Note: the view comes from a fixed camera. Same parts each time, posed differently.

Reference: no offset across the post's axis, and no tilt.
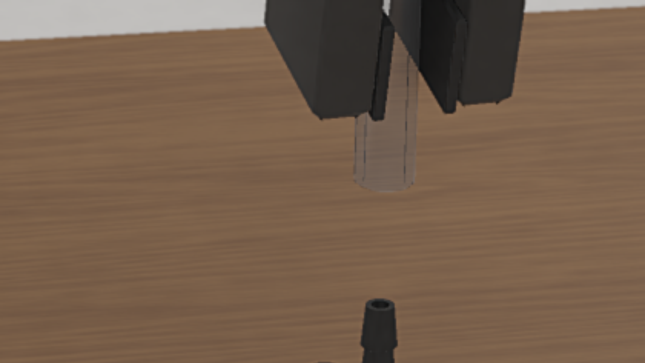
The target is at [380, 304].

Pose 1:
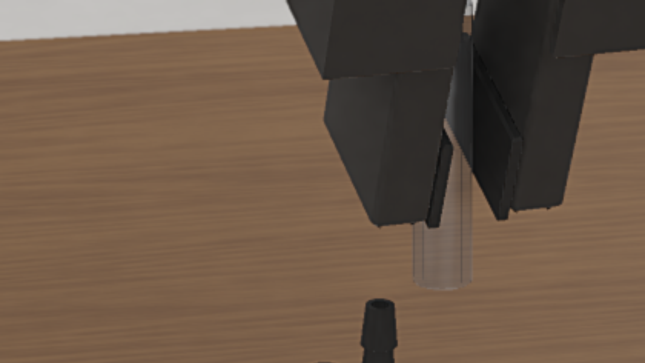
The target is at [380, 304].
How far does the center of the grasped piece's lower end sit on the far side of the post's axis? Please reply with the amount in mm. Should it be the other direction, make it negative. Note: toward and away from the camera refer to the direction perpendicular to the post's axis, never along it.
7
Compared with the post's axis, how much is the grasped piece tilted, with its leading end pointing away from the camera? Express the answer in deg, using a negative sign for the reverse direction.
-6
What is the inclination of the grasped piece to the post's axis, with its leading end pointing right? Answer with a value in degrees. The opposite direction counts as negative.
2
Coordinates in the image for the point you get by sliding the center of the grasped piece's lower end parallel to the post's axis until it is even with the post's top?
[442, 286]
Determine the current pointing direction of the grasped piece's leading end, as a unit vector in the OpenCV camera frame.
[-0.02, 0.94, 0.35]

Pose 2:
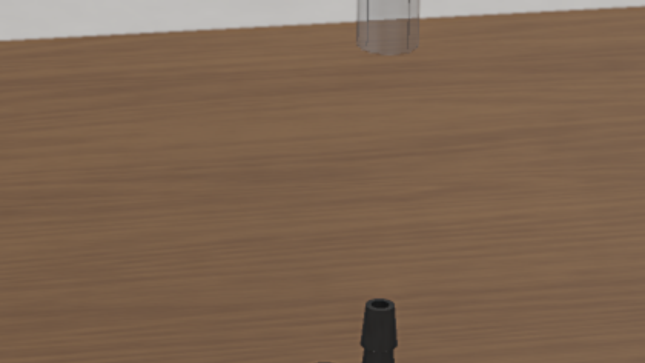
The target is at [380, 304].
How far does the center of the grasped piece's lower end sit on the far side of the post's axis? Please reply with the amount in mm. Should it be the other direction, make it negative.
0
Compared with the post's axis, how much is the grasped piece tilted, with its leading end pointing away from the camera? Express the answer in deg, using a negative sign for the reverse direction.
-3
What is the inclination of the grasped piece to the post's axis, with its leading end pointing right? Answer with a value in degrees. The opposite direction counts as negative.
1
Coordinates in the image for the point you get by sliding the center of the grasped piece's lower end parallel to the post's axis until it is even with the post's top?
[379, 304]
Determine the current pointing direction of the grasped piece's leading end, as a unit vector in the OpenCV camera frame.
[-0.05, 0.91, 0.41]

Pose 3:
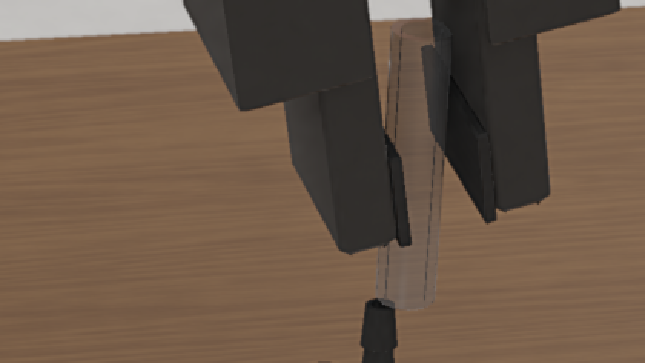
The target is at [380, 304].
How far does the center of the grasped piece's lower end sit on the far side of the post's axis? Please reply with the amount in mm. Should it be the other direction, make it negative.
2
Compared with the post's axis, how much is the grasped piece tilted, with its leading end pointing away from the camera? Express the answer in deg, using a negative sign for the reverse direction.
1
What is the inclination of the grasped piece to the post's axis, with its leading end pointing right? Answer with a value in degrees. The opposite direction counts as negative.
-1
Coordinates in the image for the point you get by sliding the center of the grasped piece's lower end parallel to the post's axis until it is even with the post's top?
[405, 299]
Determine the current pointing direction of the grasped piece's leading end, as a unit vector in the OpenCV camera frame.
[-0.09, 0.88, 0.46]

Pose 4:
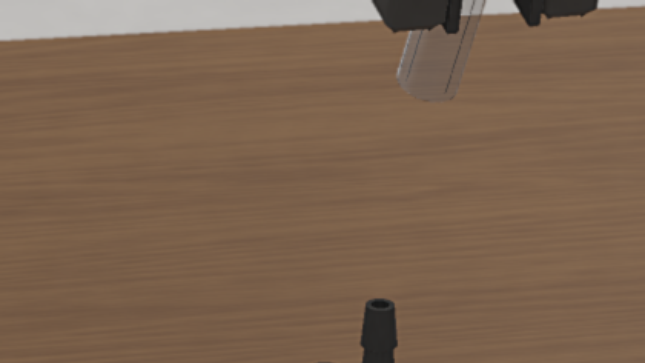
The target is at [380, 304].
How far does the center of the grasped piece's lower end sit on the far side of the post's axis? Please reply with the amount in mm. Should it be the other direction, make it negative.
-5
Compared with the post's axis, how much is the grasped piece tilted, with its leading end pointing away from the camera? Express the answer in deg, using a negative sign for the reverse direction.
12
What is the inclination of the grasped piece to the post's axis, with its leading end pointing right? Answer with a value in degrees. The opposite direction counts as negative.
-13
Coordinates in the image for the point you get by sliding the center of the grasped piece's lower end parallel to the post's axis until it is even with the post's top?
[417, 320]
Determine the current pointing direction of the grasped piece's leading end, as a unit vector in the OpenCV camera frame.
[-0.29, 0.76, 0.59]

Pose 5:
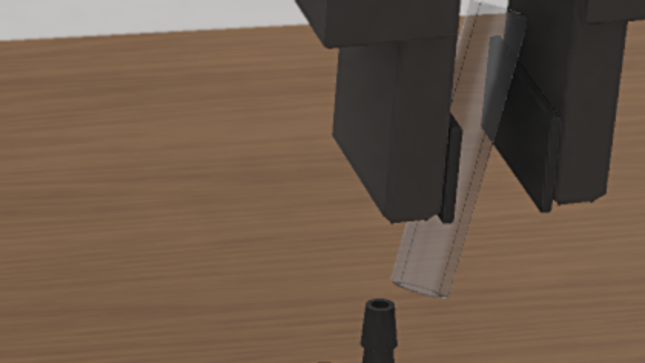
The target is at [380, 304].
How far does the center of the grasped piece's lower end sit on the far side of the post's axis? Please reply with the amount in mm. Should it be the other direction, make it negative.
-4
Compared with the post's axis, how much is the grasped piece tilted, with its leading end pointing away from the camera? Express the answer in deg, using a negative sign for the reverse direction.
-17
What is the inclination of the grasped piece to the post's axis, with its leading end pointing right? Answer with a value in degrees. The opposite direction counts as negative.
-14
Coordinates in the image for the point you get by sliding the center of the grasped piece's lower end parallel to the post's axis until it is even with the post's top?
[418, 319]
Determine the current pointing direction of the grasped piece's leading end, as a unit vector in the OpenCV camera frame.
[-0.28, 0.95, 0.15]

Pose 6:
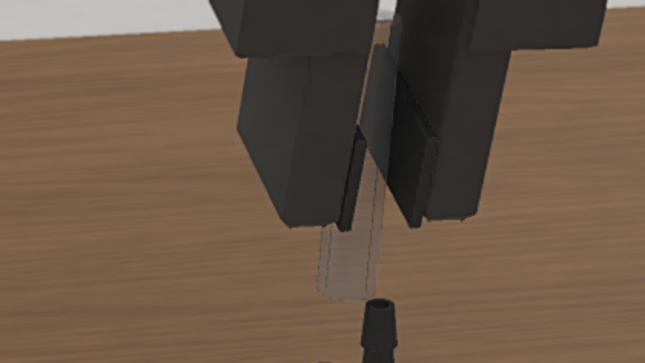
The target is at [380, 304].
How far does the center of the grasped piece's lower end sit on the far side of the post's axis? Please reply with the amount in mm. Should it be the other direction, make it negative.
2
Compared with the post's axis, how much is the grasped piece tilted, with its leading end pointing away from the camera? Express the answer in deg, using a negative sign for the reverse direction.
-1
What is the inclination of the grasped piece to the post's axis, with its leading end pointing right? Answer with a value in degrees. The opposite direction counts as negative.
-3
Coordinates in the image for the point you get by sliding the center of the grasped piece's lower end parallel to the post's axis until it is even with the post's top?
[345, 297]
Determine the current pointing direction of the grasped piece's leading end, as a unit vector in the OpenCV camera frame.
[-0.12, 0.90, 0.42]
